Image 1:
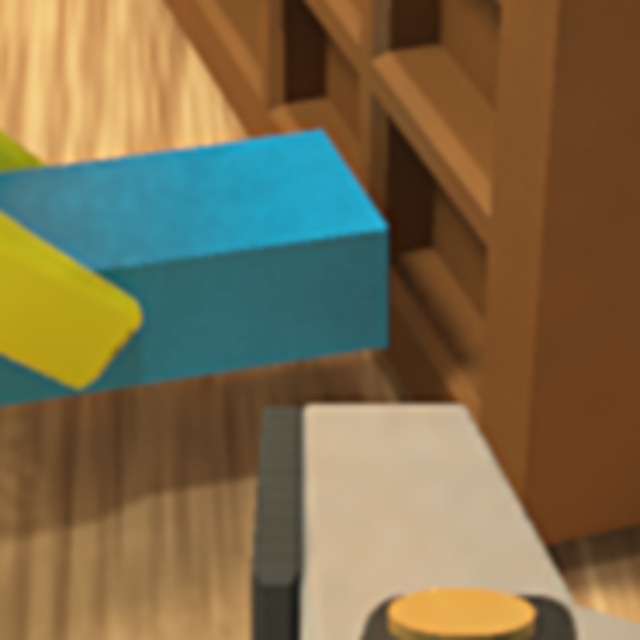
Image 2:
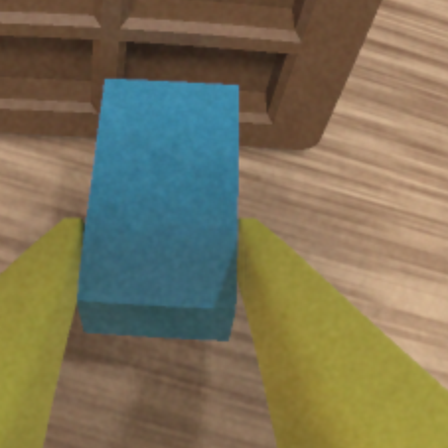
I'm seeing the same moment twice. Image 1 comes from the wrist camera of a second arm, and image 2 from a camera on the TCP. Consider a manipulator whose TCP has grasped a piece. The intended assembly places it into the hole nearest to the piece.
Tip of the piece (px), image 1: (354, 235)
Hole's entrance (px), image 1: (423, 256)
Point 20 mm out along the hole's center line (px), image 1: (276, 284)
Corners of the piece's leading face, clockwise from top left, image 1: (322, 129), (388, 228), (388, 346), (324, 240)
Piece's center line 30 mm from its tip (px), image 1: (130, 267)
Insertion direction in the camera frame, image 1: [0.95, -0.19, 0.25]
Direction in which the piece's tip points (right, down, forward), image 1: [0.97, -0.16, 0.21]
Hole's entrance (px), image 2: (201, 85)
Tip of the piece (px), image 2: (171, 104)
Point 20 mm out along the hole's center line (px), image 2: (203, 152)
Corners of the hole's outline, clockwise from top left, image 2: (126, 46), (288, 59), (267, 119), (121, 110)
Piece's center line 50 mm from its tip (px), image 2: (157, 298)
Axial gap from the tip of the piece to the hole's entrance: 0.68 cm
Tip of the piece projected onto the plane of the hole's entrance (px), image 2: (171, 82)
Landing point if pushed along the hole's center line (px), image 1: (403, 226)

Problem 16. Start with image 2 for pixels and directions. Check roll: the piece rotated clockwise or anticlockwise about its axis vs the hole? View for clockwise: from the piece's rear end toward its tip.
Anticlockwise

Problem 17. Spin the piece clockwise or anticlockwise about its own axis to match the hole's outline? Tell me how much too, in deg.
Clockwise, 5 degrees

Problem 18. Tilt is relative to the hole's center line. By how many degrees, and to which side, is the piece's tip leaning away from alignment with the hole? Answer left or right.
3 degrees, right

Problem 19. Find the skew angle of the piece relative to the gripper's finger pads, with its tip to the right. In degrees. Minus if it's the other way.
4

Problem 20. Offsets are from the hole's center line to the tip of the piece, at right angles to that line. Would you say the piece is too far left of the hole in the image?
Yes

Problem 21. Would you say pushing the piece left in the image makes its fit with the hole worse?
Yes

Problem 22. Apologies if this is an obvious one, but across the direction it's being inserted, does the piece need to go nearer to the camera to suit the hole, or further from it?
further
